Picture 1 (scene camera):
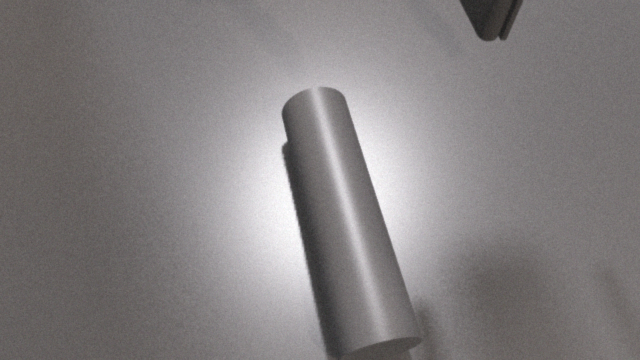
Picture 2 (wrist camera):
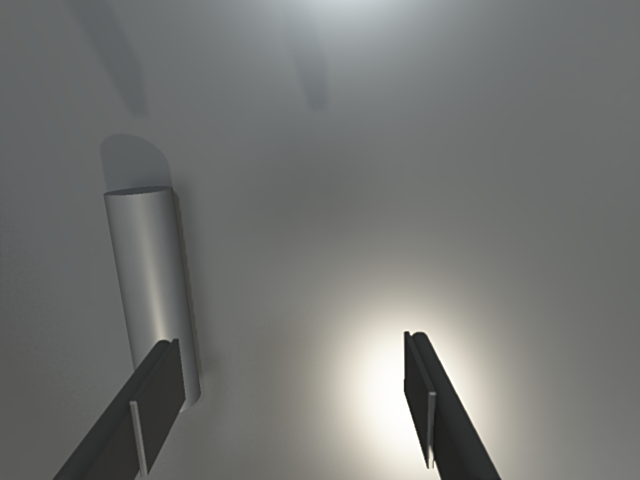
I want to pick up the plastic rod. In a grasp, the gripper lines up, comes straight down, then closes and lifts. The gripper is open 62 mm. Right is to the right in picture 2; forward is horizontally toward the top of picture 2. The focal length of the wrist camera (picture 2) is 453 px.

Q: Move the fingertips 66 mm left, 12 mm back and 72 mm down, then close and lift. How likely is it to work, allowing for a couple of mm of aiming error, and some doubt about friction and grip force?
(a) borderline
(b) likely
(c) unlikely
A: a

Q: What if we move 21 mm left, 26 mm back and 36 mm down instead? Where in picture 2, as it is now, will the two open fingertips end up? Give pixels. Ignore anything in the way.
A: (158, 381) and (325, 376)

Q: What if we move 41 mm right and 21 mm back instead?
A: (328, 434) and (540, 428)
